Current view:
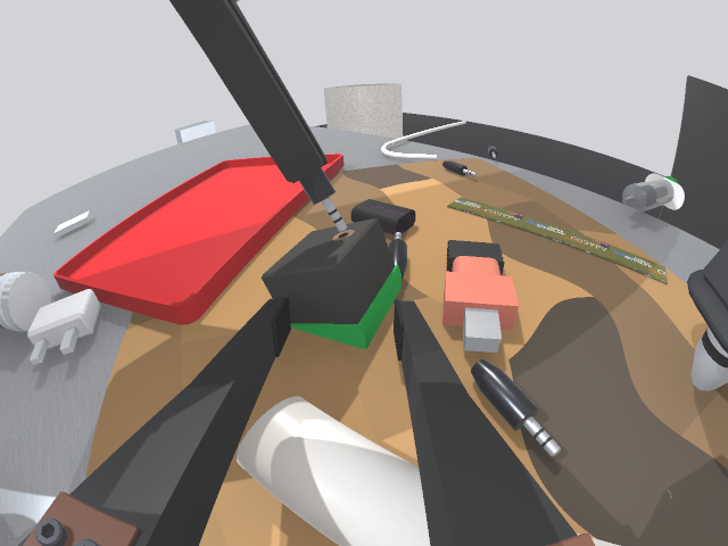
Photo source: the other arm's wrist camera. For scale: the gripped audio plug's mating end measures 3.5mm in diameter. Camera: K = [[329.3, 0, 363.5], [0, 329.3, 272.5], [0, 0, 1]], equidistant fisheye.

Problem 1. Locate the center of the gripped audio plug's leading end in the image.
[343, 230]

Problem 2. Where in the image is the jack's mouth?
[343, 235]

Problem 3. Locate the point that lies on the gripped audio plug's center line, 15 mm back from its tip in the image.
[323, 195]

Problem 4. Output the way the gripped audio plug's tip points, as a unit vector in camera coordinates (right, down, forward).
[0.49, 0.81, 0.33]

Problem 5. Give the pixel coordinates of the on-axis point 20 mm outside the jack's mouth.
[323, 186]

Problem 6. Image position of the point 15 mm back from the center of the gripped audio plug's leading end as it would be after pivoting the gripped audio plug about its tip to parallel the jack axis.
[328, 193]

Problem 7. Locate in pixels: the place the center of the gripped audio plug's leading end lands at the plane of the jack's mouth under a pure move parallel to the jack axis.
[345, 234]

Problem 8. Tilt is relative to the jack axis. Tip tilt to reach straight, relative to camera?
6° away from the camera.

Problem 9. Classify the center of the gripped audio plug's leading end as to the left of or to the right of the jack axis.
right

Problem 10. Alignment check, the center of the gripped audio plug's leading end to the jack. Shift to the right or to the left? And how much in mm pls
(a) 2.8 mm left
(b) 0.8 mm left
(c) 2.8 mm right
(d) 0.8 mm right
b

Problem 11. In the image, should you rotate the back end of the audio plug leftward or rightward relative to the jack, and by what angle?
Rightward, 8°

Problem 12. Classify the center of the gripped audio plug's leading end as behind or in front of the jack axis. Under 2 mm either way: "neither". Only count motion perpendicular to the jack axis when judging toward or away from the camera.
neither

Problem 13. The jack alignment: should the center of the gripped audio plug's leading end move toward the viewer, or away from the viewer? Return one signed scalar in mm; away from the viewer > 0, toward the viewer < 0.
0.6

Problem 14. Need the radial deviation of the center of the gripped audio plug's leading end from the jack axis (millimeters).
1.0
